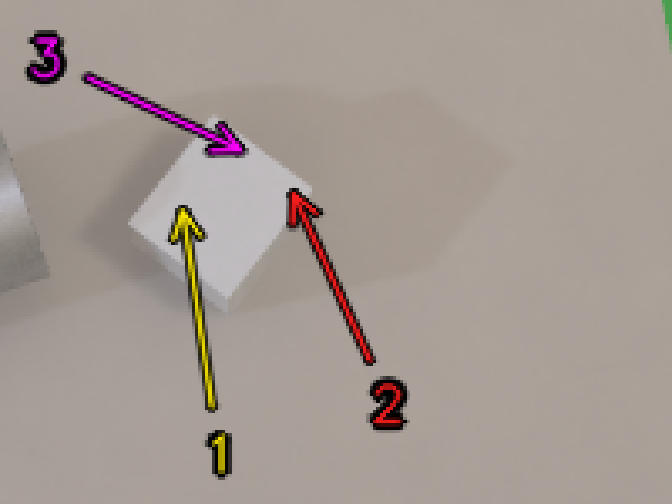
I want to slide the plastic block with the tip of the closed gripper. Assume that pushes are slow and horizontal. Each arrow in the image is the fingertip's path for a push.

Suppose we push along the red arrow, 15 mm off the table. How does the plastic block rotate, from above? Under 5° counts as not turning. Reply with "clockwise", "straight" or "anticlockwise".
anticlockwise
